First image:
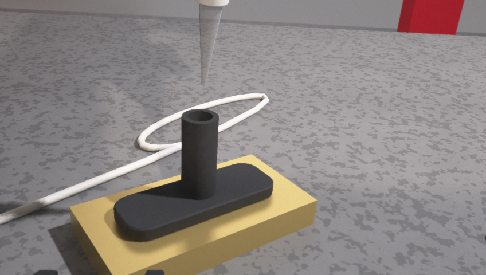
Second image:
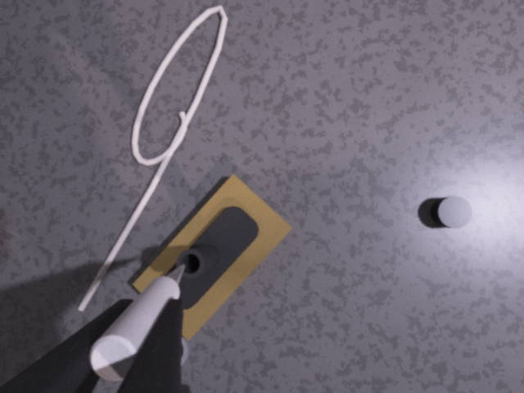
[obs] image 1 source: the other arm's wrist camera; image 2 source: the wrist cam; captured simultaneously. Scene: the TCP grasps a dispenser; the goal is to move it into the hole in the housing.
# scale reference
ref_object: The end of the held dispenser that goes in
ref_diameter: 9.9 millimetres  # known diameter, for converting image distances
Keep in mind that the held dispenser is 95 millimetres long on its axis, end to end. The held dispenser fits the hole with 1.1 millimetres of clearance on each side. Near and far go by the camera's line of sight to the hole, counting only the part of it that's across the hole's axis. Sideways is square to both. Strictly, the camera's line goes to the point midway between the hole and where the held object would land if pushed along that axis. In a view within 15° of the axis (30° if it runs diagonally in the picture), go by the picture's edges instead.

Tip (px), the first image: (203, 84)
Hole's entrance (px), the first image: (200, 116)
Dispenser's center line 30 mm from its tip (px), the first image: (209, 22)
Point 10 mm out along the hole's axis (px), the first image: (200, 96)
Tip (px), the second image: (183, 265)
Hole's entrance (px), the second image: (190, 263)
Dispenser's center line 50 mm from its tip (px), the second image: (157, 300)
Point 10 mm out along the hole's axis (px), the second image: (184, 265)
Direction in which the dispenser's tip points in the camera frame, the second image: [0.00, -0.10, 1.00]
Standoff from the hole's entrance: 15 mm
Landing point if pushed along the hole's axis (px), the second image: (191, 262)
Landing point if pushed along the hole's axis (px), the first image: (202, 115)
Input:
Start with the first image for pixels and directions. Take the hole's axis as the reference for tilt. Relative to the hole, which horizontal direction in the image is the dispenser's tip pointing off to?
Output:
Left
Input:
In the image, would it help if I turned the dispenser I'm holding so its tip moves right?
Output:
Yes
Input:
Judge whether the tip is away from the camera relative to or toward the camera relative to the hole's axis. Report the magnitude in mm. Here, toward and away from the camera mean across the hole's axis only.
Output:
Away, 1 mm
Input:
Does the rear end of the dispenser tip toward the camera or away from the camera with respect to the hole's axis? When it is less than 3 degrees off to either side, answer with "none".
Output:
Toward
